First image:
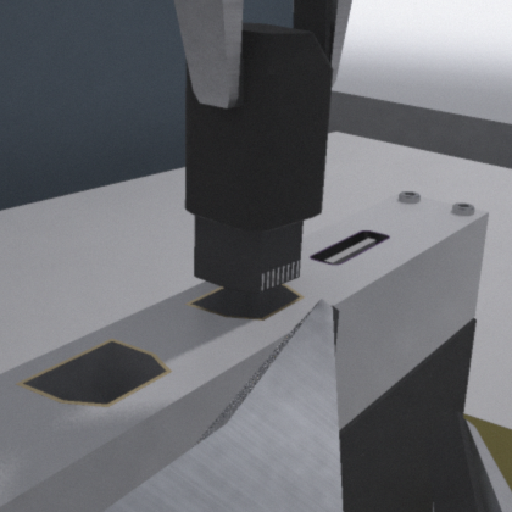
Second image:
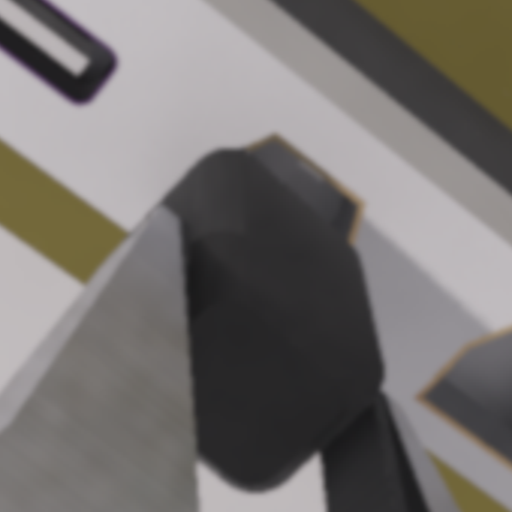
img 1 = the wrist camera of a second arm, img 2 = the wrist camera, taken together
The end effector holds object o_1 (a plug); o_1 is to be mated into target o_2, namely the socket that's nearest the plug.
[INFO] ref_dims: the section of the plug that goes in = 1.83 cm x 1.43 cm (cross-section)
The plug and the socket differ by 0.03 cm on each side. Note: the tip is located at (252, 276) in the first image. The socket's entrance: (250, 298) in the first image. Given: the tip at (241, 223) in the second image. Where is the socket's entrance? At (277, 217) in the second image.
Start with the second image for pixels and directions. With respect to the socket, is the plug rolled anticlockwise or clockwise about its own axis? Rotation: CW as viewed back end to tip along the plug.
Clockwise
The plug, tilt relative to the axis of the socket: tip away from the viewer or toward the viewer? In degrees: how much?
Away, 2.3°
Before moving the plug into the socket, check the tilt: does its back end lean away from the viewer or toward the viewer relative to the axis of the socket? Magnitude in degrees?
Toward, 2.3°
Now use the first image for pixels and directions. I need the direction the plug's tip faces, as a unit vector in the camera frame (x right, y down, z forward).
[-0.11, 0.89, 0.44]
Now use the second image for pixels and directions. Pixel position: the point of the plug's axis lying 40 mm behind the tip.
(240, 363)
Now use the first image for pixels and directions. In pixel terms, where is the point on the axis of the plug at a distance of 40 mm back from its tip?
(261, 69)
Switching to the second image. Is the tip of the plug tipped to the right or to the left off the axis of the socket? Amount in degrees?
Right, 0.5°
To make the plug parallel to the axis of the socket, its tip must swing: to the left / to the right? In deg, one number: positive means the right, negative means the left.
-0.5
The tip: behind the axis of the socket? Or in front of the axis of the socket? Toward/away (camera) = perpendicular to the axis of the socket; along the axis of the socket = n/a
In front
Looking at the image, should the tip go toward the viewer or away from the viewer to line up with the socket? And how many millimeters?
Away, 0.7 mm
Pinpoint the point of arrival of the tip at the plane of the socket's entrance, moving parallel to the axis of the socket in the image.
(241, 214)
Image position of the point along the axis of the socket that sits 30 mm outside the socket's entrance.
(287, 323)
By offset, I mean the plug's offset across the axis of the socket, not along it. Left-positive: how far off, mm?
4.4 mm
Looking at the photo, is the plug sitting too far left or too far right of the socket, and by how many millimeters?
Too far left, 4.4 mm
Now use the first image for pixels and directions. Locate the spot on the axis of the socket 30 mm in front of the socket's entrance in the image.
(250, 146)
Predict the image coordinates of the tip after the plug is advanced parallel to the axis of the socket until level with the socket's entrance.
(252, 289)
